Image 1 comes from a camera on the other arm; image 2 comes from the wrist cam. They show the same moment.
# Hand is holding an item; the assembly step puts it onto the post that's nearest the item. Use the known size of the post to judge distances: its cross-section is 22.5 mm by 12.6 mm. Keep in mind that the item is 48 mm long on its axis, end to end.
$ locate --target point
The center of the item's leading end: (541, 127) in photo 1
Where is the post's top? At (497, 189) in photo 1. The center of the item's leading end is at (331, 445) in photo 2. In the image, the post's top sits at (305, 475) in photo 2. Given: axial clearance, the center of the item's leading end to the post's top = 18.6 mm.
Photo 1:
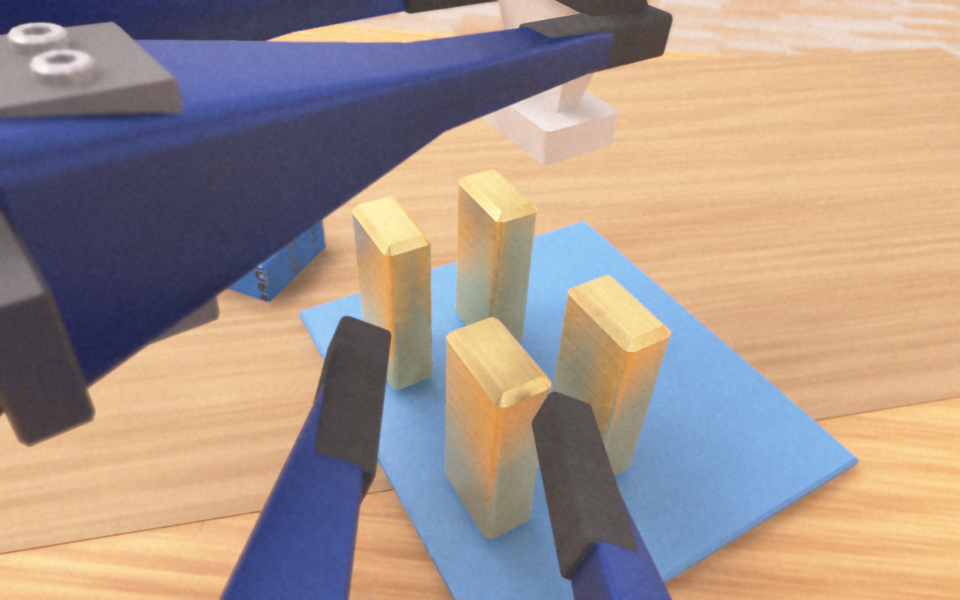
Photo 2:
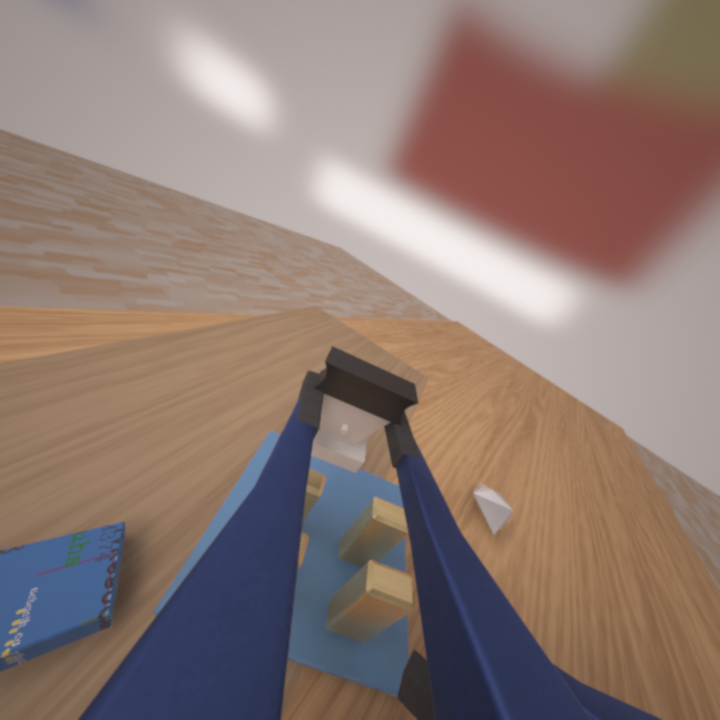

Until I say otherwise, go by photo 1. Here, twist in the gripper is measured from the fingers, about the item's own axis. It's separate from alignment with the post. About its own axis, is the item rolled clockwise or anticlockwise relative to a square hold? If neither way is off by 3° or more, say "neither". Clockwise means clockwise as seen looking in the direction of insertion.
clockwise
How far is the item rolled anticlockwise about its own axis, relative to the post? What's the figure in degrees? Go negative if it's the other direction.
2
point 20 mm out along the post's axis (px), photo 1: (501, 119)
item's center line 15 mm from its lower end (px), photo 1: (547, 68)
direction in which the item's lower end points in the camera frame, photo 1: [-0.04, 0.76, 0.65]
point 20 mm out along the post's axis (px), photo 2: (318, 451)
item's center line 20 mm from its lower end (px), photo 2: (347, 419)
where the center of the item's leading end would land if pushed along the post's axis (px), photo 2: (319, 467)
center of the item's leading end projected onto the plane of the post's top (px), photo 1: (534, 192)
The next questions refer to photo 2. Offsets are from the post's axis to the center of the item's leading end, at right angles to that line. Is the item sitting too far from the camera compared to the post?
Yes
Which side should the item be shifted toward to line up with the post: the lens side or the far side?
the lens side
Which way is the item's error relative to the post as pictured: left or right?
Right
